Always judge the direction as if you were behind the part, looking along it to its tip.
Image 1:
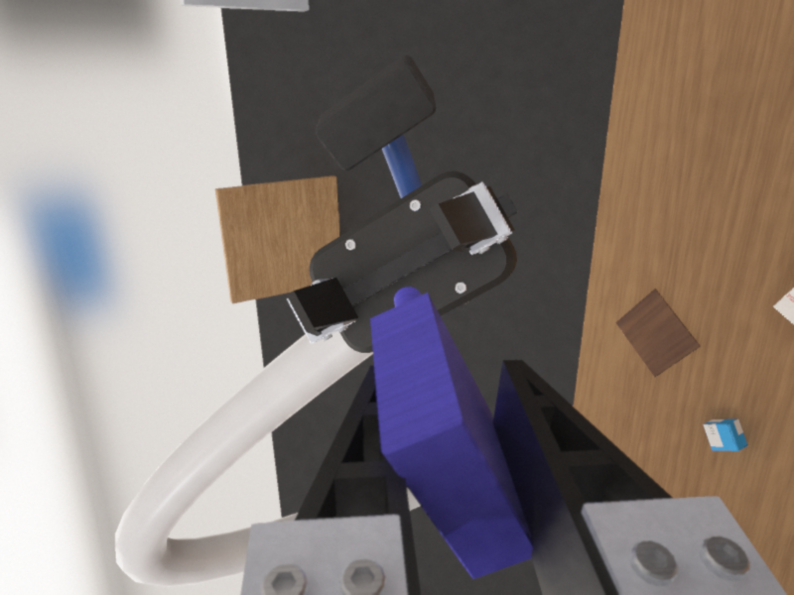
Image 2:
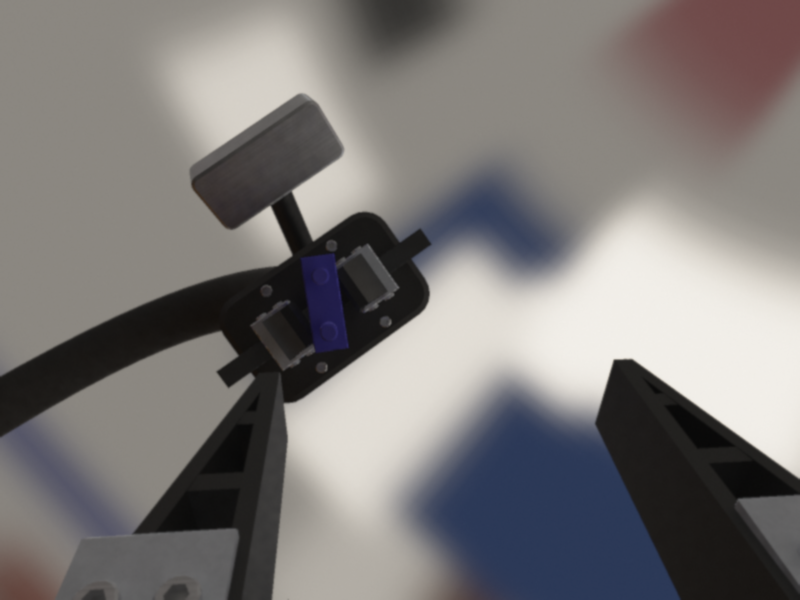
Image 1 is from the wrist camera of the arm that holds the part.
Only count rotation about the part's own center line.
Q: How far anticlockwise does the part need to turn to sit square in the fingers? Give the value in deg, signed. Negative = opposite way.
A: -27
